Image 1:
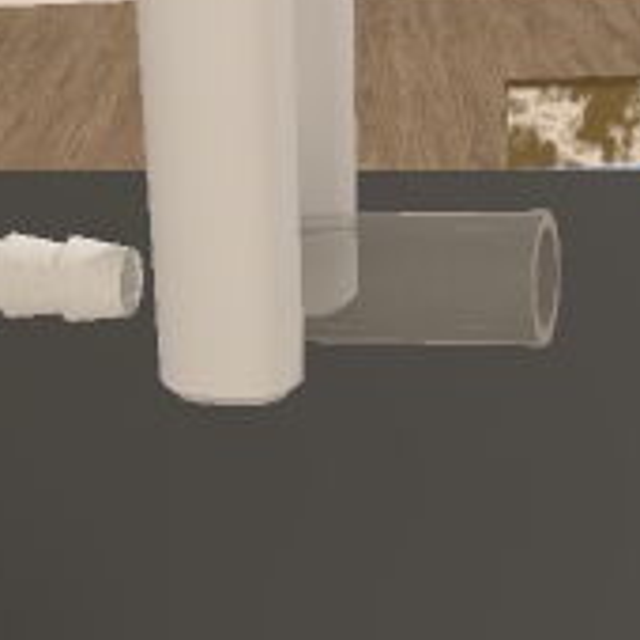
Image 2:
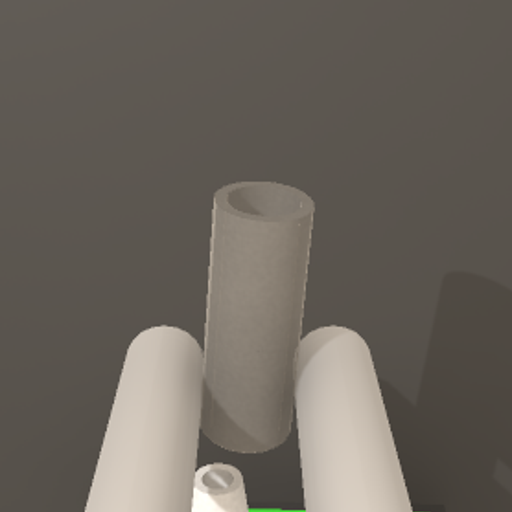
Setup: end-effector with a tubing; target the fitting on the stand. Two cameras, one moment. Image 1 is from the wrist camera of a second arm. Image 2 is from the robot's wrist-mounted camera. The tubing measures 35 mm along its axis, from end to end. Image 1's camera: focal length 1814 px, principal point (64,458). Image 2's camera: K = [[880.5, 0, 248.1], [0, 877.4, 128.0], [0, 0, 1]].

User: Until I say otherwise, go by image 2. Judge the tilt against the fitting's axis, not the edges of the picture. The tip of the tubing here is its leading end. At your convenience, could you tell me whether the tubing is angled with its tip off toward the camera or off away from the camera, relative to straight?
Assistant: Away

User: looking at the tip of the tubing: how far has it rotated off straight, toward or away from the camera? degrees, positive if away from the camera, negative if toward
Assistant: +5°

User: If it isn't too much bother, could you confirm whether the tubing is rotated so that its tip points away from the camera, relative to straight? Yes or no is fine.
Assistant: Yes

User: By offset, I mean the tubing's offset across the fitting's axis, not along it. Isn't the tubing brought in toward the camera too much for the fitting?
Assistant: Yes

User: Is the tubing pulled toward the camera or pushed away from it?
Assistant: pulled

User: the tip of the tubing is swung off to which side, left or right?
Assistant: left

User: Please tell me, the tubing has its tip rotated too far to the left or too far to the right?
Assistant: Too far to the left.

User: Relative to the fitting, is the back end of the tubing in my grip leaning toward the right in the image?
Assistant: Yes

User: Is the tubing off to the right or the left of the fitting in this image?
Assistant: The right

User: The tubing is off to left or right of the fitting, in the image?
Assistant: Right

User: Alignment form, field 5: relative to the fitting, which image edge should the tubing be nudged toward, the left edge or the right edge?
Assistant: Left edge
